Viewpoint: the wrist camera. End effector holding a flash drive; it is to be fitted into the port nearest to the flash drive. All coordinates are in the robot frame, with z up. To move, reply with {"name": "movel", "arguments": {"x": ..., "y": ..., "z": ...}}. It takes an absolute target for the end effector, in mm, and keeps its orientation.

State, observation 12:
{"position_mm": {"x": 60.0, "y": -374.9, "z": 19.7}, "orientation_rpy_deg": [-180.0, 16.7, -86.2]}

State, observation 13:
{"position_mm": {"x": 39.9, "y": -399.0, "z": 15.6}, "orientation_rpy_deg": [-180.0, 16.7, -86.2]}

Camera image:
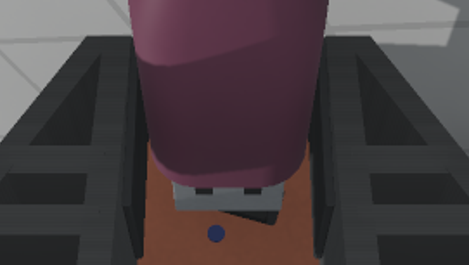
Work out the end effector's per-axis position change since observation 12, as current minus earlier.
{"x": -20.1, "y": -24.1, "z": -4.1}
